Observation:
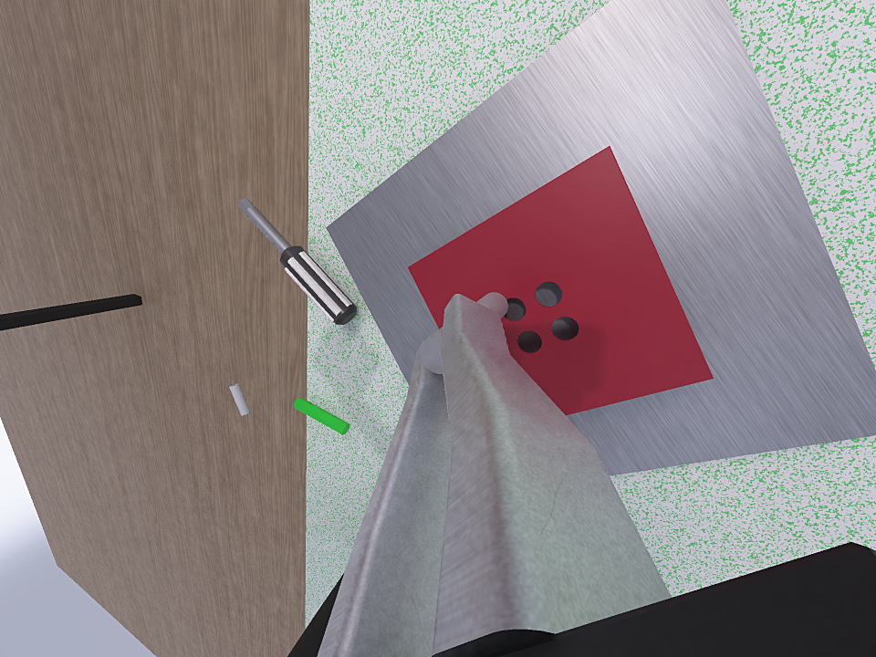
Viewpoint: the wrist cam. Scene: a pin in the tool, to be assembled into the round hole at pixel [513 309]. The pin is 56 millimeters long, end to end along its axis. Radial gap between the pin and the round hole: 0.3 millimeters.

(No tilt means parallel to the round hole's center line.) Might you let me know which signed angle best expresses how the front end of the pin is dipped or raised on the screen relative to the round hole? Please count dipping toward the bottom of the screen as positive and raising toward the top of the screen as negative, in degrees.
-4°

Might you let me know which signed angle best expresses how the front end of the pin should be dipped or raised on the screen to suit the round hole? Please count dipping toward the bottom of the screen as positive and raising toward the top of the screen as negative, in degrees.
+4°

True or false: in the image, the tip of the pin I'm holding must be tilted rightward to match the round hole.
False

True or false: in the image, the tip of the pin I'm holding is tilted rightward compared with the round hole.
True

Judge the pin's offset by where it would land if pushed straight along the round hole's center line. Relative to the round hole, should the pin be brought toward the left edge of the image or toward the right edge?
It should be brought toward the right edge.

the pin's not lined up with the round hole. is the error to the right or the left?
to the left

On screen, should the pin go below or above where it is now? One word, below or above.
below
